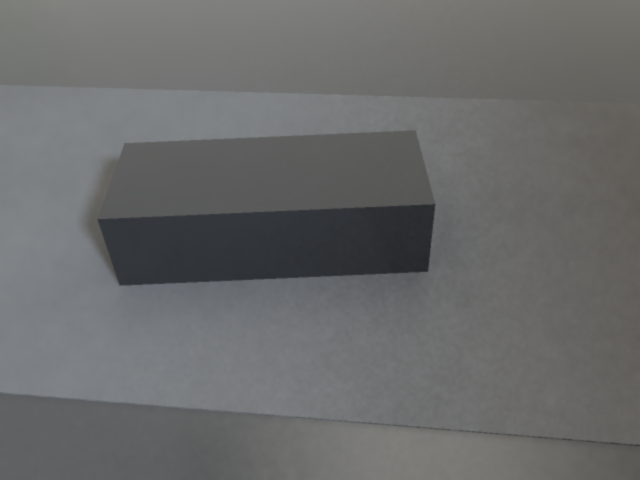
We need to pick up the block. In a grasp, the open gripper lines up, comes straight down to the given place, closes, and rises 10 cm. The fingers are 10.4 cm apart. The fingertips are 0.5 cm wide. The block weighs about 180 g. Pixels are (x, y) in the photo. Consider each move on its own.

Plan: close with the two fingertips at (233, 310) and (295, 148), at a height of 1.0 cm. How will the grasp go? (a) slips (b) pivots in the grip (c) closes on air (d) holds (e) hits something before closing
d

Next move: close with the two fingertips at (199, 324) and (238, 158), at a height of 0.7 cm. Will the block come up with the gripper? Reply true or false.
true

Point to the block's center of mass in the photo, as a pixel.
(271, 205)

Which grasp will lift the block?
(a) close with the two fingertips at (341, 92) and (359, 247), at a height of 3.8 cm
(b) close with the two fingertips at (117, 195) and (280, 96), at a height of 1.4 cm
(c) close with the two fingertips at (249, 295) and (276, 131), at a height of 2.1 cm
(c)

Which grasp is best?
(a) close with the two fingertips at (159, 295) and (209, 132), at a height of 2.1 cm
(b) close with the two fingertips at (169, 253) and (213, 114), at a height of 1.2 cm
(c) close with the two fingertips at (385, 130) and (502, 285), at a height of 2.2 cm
(a)

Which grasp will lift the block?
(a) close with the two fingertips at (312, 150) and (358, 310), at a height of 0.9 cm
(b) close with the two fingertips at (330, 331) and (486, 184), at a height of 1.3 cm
(a)

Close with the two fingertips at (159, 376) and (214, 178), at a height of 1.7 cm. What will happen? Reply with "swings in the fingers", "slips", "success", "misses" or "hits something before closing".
hits something before closing

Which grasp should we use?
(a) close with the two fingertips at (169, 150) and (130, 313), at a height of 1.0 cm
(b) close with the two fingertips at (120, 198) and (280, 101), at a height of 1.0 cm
(a)
